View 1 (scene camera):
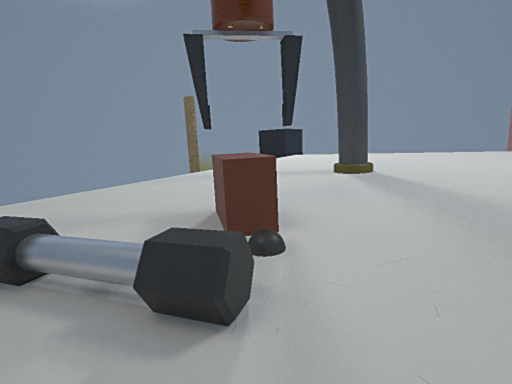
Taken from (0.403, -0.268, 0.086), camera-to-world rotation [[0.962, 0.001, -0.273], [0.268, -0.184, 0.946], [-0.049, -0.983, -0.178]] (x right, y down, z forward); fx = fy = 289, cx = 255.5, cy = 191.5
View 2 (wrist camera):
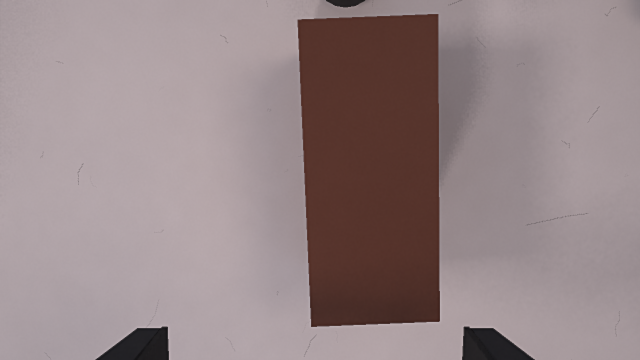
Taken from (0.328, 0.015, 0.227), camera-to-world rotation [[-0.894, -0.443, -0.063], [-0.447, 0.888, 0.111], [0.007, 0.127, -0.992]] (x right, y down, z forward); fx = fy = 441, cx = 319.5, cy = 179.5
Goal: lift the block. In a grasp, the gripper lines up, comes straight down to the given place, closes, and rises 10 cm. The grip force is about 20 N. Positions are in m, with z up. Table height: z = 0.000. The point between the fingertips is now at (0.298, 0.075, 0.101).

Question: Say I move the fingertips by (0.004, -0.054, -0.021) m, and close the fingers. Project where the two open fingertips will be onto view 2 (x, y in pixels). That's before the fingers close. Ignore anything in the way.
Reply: (244, 174) and (508, 175)

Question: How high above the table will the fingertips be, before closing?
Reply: 0.079 m

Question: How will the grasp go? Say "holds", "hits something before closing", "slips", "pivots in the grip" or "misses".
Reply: misses
